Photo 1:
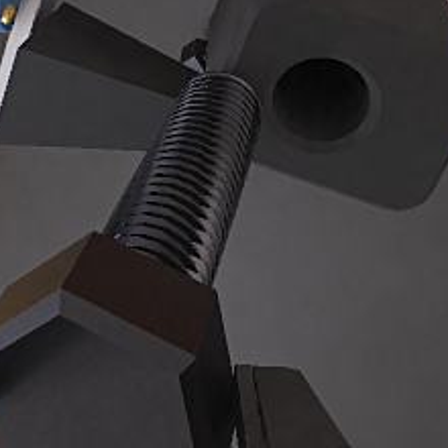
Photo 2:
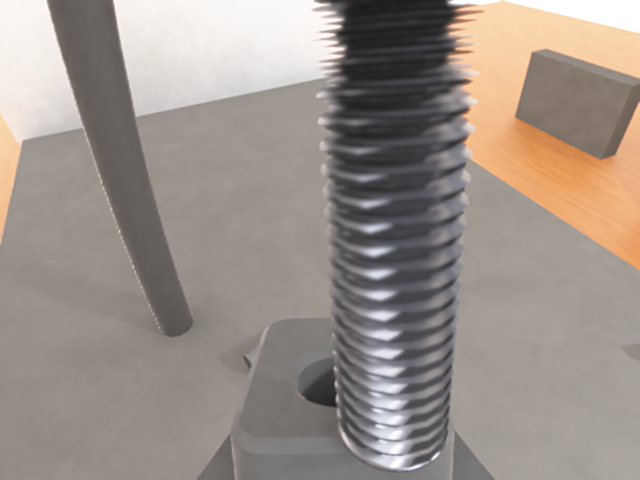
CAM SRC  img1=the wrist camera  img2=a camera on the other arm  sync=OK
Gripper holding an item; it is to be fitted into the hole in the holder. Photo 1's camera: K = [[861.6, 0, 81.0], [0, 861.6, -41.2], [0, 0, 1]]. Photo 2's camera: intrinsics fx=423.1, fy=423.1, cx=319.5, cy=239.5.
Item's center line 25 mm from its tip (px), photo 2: (392, 312)
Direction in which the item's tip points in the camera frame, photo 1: [0.32, -0.25, 0.91]
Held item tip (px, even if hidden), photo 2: (392, 426)
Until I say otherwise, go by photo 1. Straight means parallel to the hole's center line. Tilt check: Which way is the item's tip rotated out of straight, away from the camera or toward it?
The tip is rotated 6° away from the camera.
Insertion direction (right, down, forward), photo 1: [0.16, -0.33, 0.93]
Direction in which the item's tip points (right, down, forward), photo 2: [0.07, 0.91, 0.42]
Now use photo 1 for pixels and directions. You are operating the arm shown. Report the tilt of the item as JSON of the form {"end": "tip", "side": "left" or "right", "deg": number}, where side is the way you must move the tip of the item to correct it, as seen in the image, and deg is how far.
{"end": "tip", "side": "left", "deg": 9}
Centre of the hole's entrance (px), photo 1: (321, 104)
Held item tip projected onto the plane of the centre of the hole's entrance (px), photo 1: (220, 105)
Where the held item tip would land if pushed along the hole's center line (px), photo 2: (392, 434)
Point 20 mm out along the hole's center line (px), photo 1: (331, 153)
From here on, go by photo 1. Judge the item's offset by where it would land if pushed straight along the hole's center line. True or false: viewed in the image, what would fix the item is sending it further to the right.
True
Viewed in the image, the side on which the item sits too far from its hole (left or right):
Left
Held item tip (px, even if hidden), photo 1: (220, 109)
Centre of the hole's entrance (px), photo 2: (342, 372)
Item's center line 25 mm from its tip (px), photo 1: (198, 161)
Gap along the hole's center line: 2 mm
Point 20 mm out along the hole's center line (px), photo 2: (340, 292)
